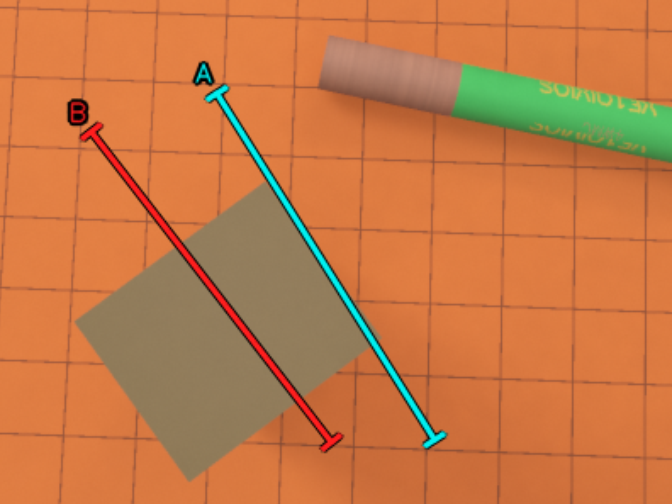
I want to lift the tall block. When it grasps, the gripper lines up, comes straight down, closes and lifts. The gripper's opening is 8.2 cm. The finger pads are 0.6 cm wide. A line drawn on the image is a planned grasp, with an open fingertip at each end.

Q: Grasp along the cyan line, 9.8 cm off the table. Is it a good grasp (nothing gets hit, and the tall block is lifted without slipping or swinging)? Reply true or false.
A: true
